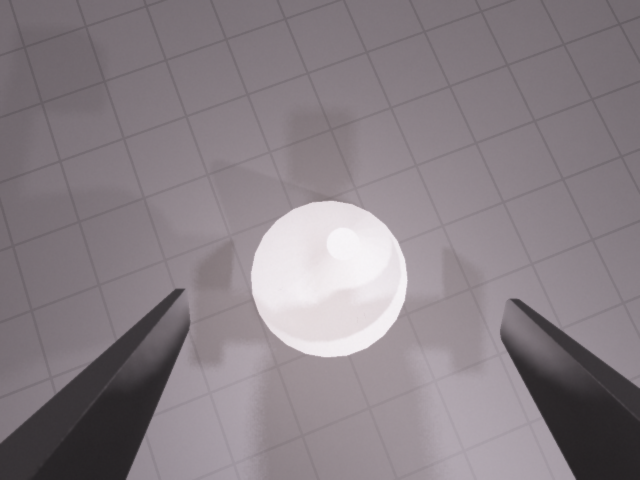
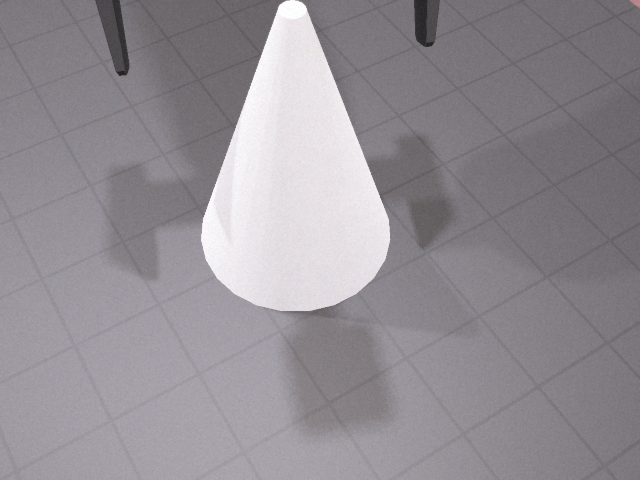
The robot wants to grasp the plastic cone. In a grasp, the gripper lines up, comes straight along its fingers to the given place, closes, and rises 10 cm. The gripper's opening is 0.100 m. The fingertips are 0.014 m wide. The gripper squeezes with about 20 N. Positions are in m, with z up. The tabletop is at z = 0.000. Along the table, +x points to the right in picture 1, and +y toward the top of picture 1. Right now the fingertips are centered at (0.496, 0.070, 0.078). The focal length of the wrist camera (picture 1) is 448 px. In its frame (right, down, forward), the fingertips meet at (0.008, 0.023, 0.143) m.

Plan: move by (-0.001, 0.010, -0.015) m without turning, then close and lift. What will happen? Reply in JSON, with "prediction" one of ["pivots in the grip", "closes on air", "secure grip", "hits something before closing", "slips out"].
{"prediction": "secure grip"}

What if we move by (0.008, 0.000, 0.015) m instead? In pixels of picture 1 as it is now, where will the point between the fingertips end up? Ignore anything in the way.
(377, 311)

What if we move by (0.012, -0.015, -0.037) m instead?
(370, 349)

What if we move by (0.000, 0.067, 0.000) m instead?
(344, 112)

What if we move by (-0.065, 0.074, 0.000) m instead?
(153, 93)

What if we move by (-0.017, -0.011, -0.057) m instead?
(299, 336)

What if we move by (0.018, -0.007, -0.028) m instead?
(389, 331)

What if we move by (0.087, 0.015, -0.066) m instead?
(521, 278)
